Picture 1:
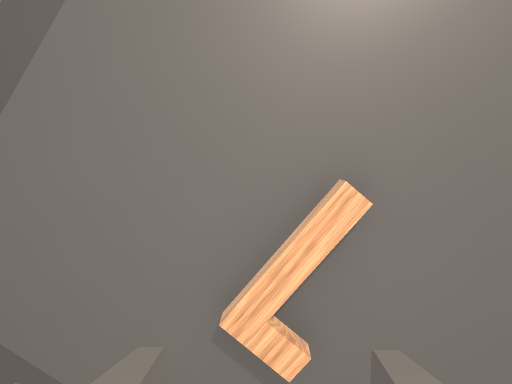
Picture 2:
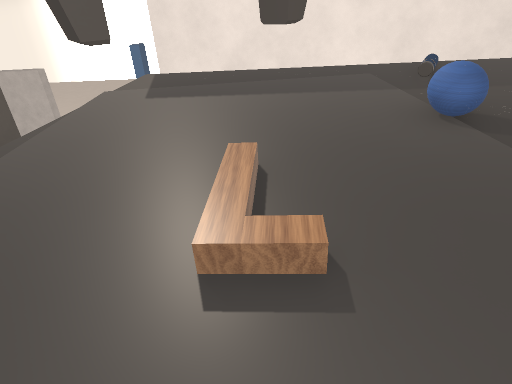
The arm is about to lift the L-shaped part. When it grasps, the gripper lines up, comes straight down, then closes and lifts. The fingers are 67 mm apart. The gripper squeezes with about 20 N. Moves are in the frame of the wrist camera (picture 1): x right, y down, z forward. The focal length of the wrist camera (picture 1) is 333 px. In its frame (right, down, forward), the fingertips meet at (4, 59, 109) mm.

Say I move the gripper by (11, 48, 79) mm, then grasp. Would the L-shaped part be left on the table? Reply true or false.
true

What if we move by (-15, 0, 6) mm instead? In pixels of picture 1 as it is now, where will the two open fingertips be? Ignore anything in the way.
(126, 360) and (319, 363)

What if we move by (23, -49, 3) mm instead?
(235, 220) and (436, 220)

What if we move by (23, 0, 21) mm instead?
(238, 340) and (411, 342)

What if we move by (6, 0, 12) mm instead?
(190, 351) and (374, 354)

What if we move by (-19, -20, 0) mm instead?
(108, 310) and (312, 312)

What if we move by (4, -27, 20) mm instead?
(190, 273) and (364, 274)
